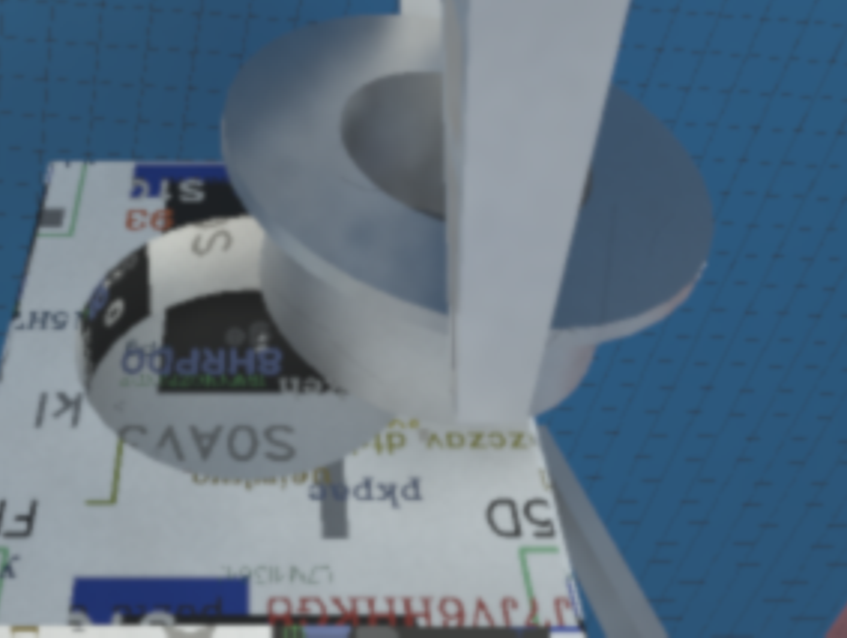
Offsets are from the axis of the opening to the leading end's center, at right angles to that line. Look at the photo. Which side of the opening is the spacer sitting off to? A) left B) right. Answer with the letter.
B
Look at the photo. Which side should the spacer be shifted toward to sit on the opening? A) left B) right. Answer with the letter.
A
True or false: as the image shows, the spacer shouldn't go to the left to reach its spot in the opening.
False
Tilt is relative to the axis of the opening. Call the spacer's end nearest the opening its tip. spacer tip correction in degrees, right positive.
9
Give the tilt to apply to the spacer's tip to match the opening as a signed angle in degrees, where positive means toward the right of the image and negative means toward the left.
+9°
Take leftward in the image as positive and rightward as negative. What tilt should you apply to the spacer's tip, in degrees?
-9°
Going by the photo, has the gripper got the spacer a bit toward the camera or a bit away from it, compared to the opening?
A bit away from the camera, 3.4 mm.
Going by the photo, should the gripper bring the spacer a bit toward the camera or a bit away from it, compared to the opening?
A bit toward the camera, 3.4 mm.
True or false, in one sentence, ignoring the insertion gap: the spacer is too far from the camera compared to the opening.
True, it is too far from the camera.
